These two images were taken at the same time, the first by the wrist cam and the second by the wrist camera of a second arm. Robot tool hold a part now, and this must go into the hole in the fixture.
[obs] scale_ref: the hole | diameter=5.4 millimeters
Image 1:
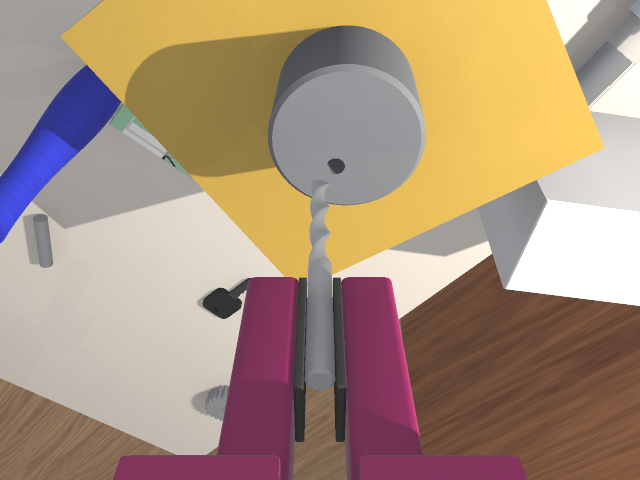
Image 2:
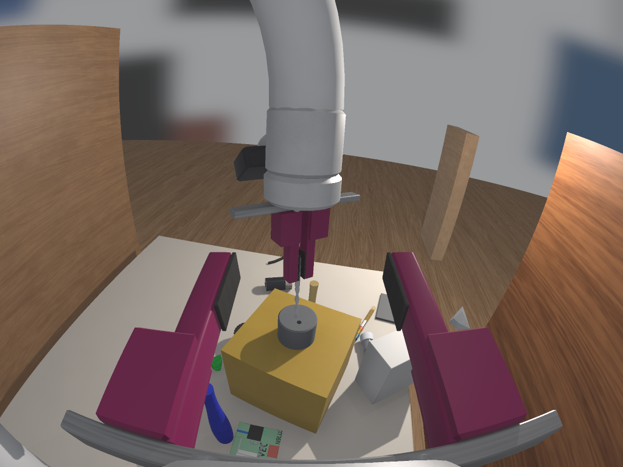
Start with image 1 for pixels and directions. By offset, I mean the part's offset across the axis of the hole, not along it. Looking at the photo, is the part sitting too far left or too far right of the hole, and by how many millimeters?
Too far left, 4.2 mm
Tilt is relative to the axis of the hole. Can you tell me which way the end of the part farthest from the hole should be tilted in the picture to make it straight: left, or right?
Left
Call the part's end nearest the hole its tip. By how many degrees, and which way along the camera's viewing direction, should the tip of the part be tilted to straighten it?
7° toward the camera
